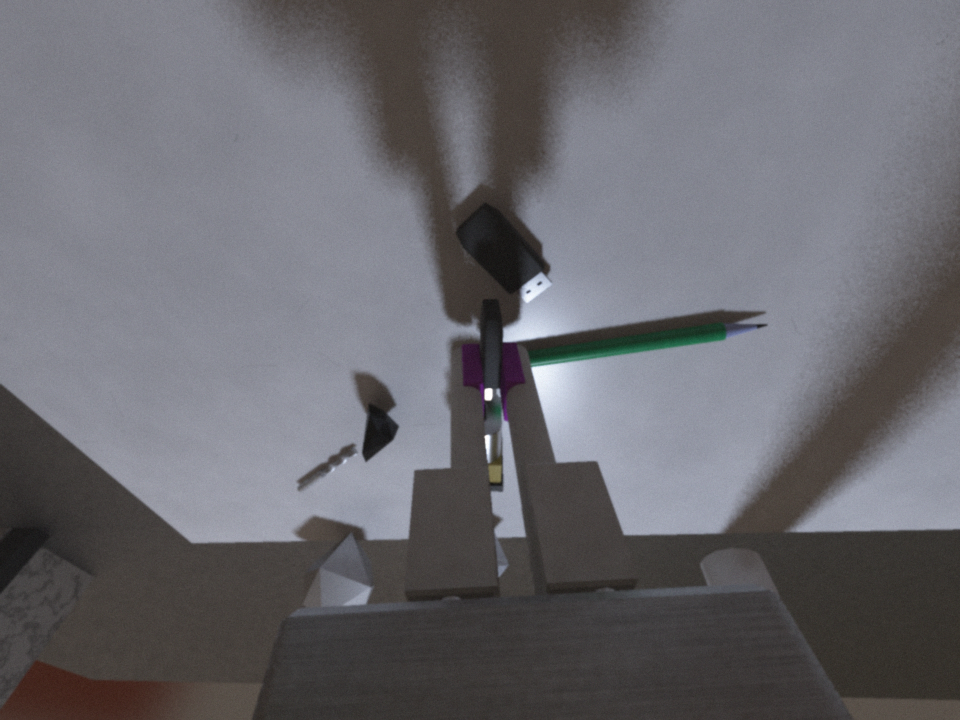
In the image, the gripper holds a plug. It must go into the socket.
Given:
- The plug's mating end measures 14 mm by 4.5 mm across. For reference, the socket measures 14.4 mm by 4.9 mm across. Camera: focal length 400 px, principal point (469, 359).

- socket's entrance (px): (481, 412)
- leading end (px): (489, 389)
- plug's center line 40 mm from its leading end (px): (491, 319)
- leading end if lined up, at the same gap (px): (481, 385)
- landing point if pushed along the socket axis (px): (488, 416)
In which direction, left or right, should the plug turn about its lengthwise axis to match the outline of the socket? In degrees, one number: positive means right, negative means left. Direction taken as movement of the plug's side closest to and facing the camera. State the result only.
-5
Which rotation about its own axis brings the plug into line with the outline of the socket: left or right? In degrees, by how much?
left, 5°
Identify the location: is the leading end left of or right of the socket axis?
right
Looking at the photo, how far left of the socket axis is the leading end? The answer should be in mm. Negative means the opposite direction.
-3.7
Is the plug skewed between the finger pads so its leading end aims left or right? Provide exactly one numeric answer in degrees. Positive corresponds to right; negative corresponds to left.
-1
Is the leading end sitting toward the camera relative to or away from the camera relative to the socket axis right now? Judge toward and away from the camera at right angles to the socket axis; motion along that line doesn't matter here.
toward
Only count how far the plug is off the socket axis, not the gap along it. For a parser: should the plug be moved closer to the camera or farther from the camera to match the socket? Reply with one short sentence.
It should be moved farther from the camera.
